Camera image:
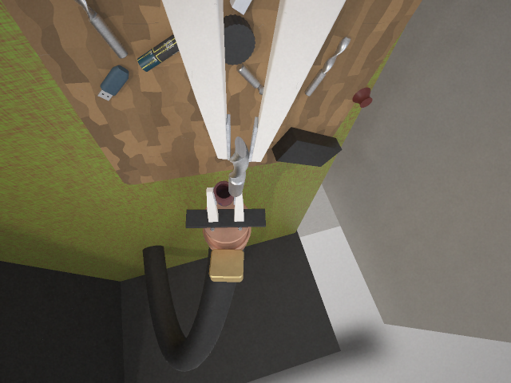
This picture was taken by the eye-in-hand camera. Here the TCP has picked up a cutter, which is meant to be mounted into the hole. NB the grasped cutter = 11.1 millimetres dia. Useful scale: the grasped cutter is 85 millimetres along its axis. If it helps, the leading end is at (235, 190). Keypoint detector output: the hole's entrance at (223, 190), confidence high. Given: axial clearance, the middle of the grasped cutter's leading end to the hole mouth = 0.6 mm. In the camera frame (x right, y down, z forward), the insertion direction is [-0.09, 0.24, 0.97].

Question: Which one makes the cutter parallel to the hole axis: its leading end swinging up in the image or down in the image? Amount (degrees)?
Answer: down, 1 degree
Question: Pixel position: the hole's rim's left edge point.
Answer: (216, 190)
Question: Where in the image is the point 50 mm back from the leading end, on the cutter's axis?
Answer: (237, 170)
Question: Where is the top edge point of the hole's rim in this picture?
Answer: (224, 183)
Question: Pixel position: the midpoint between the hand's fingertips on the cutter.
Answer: (239, 156)
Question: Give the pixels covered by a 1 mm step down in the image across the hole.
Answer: 1.2
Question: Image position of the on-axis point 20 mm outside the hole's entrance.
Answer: (223, 183)
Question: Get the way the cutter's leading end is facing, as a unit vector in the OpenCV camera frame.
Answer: [-0.10, 0.23, 0.97]
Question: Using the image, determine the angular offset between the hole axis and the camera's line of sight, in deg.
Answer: 15 degrees
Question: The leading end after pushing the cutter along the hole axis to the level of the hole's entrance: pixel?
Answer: (235, 190)
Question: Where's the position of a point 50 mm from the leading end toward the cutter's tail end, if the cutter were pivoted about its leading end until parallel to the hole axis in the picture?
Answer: (237, 170)
